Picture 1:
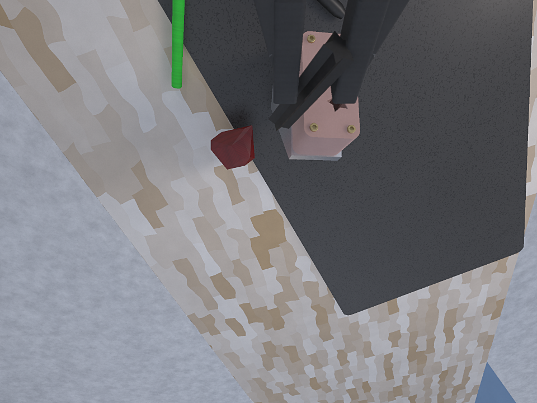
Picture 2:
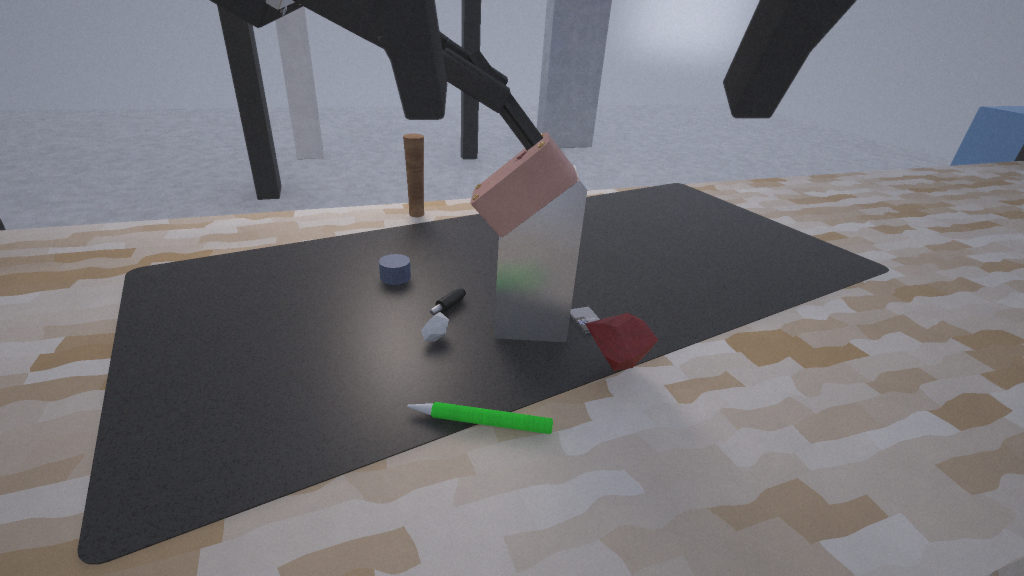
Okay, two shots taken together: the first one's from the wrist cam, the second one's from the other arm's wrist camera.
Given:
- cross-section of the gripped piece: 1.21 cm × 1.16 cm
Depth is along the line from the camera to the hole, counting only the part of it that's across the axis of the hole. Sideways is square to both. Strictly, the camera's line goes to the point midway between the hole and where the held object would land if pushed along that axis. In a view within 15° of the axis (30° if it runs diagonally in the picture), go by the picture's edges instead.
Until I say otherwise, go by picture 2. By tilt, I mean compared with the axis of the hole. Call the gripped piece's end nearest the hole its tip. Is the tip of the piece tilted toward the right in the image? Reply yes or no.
no
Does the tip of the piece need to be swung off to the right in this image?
Yes.
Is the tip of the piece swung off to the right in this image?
No.
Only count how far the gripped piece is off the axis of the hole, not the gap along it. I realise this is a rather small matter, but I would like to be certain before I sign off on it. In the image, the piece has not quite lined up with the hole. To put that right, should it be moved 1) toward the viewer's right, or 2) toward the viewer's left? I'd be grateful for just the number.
2
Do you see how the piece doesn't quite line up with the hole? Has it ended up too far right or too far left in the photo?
It's ended up too far right.
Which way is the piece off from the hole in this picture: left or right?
right
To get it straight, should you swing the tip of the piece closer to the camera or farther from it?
farther
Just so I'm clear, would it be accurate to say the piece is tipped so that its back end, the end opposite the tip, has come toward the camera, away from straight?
No
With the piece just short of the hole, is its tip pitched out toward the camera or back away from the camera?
Out toward the camera
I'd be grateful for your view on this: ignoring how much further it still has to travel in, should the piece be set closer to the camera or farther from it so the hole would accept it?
farther
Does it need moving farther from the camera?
Yes.
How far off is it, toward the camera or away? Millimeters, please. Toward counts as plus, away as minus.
+37.9 mm
